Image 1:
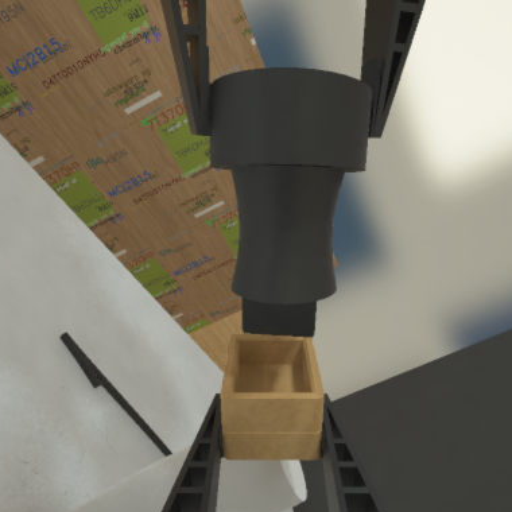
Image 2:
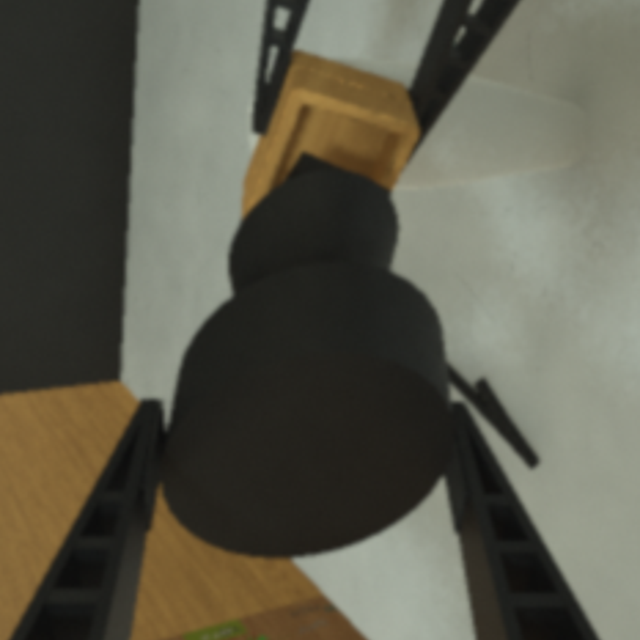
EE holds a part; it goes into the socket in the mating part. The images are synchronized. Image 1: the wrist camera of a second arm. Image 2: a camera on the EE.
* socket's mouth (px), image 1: (271, 361)
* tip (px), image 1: (282, 320)
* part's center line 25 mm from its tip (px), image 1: (285, 240)
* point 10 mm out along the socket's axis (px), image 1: (271, 334)
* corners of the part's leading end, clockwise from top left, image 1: (259, 306), (314, 309), (312, 337), (244, 333)
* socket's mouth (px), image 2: (326, 184)
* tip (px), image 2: (312, 217)
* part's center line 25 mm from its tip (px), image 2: (309, 299)
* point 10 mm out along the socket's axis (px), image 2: (329, 207)
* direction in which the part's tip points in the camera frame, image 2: [0.05, -0.65, 0.76]
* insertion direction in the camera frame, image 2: [-0.02, -0.56, 0.83]
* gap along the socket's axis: 14.1 mm
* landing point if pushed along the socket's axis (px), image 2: (310, 184)
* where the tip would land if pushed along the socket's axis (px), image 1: (282, 359)

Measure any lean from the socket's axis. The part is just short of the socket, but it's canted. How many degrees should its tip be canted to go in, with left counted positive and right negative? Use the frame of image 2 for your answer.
+4.3°

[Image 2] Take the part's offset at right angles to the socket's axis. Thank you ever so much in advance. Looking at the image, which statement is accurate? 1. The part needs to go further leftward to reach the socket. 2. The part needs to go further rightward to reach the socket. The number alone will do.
2

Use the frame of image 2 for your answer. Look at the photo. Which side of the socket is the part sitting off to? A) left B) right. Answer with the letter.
A

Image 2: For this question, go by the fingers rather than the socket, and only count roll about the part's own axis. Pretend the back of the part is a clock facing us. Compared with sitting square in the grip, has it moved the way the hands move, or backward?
It has moved the way the hands move, 26.3°.

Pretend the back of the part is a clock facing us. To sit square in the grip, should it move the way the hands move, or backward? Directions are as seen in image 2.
It should move backward, 26.3°.

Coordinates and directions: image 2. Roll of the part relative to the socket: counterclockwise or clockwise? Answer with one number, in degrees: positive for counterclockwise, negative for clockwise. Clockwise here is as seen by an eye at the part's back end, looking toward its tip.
-7.7

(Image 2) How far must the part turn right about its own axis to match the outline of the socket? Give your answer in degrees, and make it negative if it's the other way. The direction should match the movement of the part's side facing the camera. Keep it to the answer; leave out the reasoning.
-7.7

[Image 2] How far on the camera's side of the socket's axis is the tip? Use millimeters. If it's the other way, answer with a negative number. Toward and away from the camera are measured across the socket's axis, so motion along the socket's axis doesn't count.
0.4

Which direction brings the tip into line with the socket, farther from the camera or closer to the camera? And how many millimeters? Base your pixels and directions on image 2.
0.4 mm farther

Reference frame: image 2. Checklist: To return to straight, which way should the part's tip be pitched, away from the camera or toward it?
The tip should be pitched 6.6° away from the camera.

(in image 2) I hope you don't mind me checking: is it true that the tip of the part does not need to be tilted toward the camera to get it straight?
Yes

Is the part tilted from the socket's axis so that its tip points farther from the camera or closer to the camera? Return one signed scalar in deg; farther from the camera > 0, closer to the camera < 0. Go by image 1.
-7.8

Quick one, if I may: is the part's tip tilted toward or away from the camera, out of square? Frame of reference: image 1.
Toward
